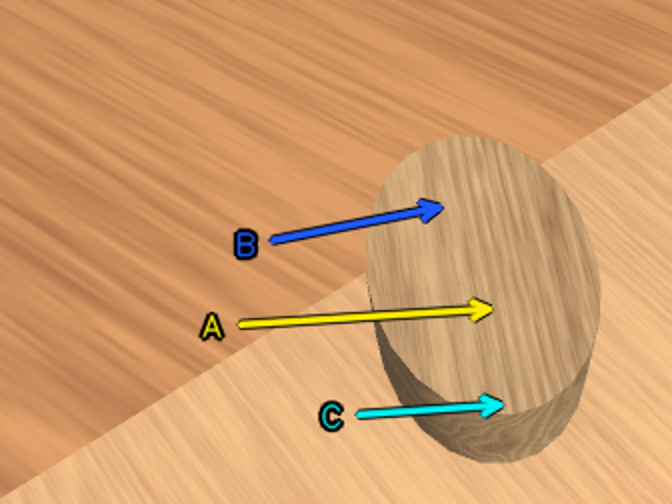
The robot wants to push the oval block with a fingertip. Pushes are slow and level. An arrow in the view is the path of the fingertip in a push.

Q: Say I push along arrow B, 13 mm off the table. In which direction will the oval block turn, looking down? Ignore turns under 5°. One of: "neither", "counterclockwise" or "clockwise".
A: clockwise
